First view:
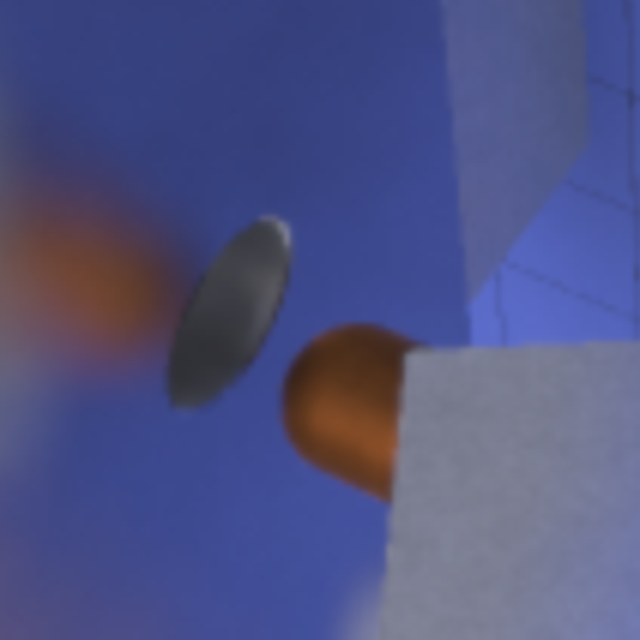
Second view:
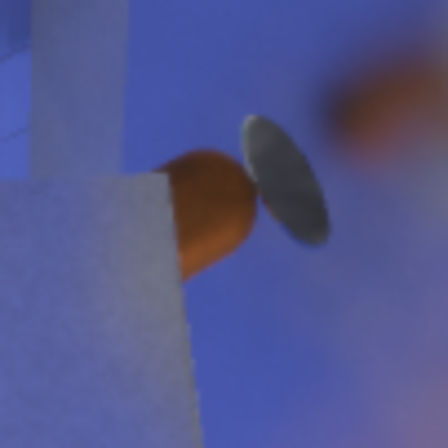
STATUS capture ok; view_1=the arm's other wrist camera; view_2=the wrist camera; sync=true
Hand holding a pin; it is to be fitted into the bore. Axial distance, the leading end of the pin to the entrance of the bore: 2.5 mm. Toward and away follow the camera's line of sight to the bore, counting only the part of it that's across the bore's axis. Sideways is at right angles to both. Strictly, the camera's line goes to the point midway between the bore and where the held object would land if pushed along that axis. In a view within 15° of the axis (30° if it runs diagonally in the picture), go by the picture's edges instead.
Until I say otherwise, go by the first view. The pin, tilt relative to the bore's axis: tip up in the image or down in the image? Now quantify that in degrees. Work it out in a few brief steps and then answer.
Tip at [294, 371]
10 mm back along its center line: [530, 480]
If it were straight, that would be at [530, 480]
The difference has a component of 0.0 px up in the image
At about 30.83 px/mm, that's 0.0 / 30.83 = 0.0 mm
Its rear end leans asin(0.0 / 10) = 0° that way
Final answer: 0°
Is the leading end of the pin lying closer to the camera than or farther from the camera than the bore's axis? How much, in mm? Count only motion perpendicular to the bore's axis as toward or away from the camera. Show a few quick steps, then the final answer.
The first view: tip at [294, 371], bore at [231, 316]
The second view: tip at [246, 179], bore at [284, 182]
Let g be the gap along the axis, d the offset away from the first view's camera, and s the offset downward in the first view
s ≈ 0.8 mm
In the first view it looks 3.0 mm out along the axis: 0.9 g + 0.43 d = 3.0
In the second view it looks -1.0 mm across the axis (down is positive): -0.85 d + 0.52 s = -1.0
Solving: g = 2.5 mm, d = 1.7 mm
Final answer: farther, 1.7 mm
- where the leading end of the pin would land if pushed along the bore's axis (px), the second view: [285, 157]
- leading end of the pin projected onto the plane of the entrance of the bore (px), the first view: [238, 345]
